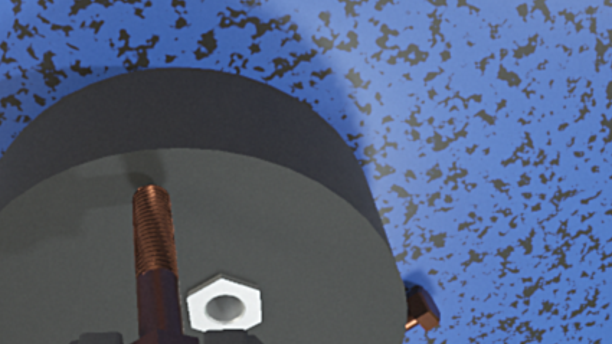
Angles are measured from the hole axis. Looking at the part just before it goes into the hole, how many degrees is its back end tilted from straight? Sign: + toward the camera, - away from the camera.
-4°
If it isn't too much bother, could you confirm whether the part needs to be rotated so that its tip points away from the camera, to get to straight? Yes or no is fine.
Yes
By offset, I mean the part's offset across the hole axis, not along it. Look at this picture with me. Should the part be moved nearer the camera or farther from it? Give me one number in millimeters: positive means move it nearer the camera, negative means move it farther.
-33.7 mm
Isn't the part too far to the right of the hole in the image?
No
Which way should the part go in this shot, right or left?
It should go right.
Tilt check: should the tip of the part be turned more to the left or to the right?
right
